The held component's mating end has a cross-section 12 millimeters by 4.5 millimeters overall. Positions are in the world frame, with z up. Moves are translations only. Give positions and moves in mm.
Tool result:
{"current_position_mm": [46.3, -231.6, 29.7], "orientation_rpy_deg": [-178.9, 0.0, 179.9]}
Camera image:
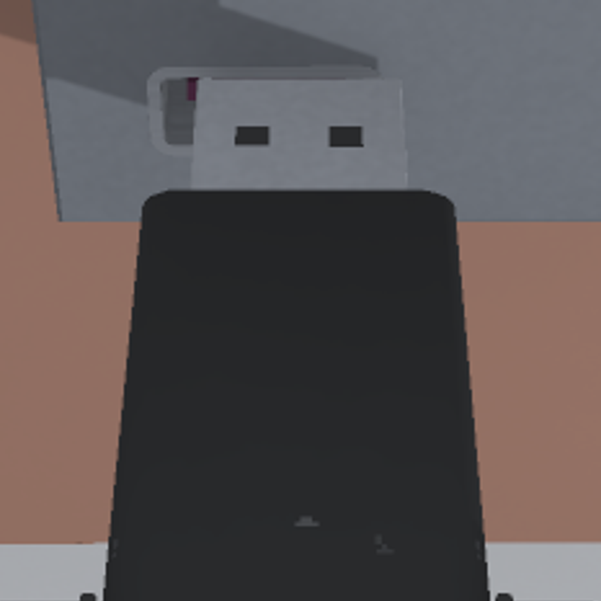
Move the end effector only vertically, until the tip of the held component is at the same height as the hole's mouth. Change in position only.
[0.0, 0.0, -1.2]
